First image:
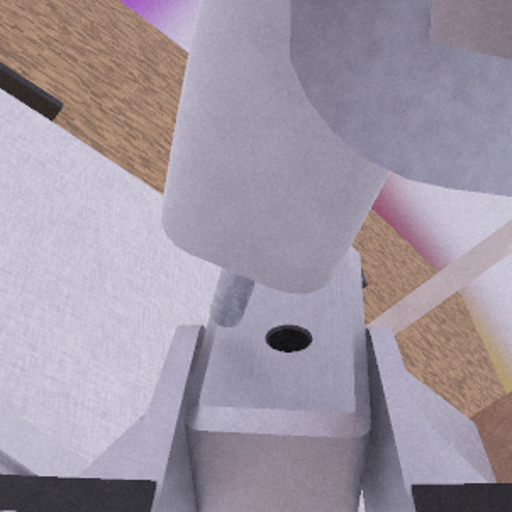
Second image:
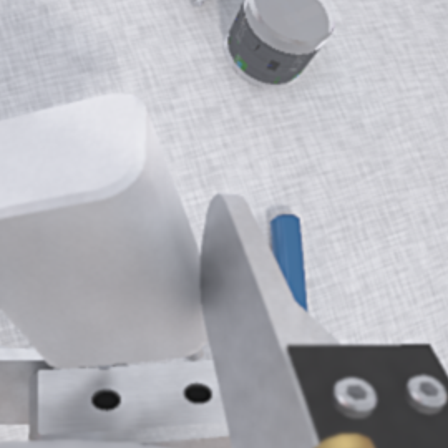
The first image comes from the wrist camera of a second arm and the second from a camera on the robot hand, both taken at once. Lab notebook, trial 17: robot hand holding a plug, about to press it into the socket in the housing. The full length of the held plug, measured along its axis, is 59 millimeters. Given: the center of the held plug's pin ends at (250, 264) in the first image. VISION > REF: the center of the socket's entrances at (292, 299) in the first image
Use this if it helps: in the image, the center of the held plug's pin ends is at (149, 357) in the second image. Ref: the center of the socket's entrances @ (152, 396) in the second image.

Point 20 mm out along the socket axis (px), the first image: (295, 166)
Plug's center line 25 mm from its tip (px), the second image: (110, 292)
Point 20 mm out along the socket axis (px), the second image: (157, 322)
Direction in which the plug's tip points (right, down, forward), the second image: [0.35, 0.57, 0.74]
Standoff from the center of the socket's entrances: 6 mm
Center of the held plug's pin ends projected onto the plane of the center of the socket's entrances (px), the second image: (148, 376)
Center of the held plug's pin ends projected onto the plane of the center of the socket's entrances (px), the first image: (251, 298)
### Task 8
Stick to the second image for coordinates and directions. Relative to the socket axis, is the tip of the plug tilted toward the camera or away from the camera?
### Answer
Away
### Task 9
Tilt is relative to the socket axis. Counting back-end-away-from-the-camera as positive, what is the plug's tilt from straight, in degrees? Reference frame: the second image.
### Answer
-20 degrees
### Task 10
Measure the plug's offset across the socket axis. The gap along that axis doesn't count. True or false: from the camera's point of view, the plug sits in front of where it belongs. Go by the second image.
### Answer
False
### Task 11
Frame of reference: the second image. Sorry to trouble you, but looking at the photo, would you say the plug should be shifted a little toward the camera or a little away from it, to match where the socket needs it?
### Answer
toward
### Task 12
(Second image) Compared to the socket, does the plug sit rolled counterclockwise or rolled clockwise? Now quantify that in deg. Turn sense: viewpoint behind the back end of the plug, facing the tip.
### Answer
Clockwise, 12°
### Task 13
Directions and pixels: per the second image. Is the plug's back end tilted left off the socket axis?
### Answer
Yes
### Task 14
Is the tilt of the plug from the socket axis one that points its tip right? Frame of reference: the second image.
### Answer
Yes
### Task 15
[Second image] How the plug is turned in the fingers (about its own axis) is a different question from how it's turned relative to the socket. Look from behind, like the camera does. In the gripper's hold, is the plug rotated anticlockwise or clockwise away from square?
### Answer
It's rotated clockwise by 5 degrees.
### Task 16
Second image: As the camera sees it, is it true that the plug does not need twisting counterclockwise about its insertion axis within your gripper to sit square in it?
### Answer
No
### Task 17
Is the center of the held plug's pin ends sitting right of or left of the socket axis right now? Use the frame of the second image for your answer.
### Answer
Left
